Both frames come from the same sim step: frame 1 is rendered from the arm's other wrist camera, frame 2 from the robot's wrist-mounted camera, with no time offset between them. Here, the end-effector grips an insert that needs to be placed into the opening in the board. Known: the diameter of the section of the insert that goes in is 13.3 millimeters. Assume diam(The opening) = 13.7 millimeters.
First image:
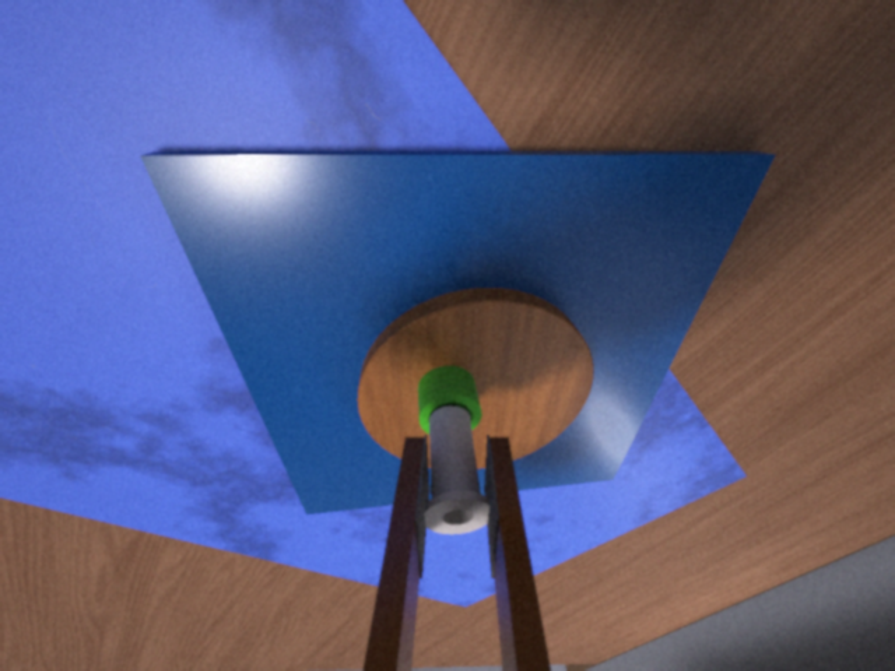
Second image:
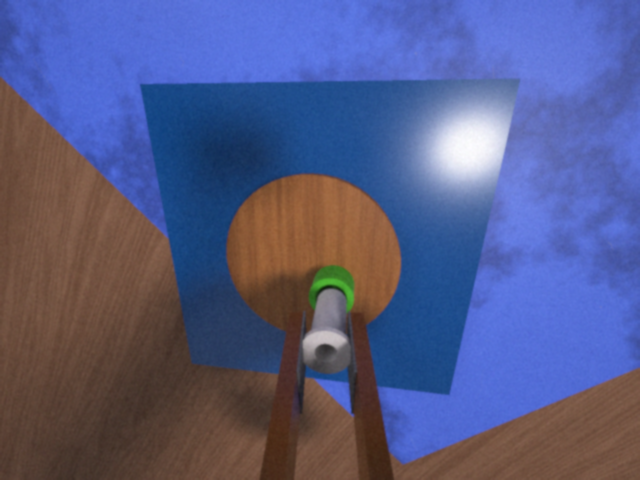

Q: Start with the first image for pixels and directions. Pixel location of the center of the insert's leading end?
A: (449, 420)
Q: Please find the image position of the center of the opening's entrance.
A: (450, 418)
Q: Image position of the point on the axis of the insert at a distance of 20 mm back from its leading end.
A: (454, 477)
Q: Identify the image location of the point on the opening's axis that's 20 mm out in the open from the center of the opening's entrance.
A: (458, 473)
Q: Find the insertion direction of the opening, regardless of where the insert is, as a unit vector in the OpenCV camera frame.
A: [-0.13, -0.58, 0.81]
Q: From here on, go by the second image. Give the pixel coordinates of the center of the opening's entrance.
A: (331, 298)
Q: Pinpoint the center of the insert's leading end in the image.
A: (331, 301)
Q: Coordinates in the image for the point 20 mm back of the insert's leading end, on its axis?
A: (328, 331)
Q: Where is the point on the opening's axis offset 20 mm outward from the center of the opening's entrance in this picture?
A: (325, 327)
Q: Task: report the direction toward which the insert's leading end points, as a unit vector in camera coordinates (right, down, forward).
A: [0.08, -0.30, 0.95]
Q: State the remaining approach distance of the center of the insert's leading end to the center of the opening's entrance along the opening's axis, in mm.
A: 1.5 mm
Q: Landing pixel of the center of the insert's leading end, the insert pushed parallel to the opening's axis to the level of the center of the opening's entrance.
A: (332, 300)
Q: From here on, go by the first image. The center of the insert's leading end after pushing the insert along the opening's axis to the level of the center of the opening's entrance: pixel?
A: (449, 416)
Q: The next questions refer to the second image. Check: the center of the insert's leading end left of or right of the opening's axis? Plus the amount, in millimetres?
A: 0.7 mm right
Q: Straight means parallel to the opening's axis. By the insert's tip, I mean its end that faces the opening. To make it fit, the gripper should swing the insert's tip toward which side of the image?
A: Right
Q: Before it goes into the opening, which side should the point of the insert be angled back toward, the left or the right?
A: It should be angled back toward the right.
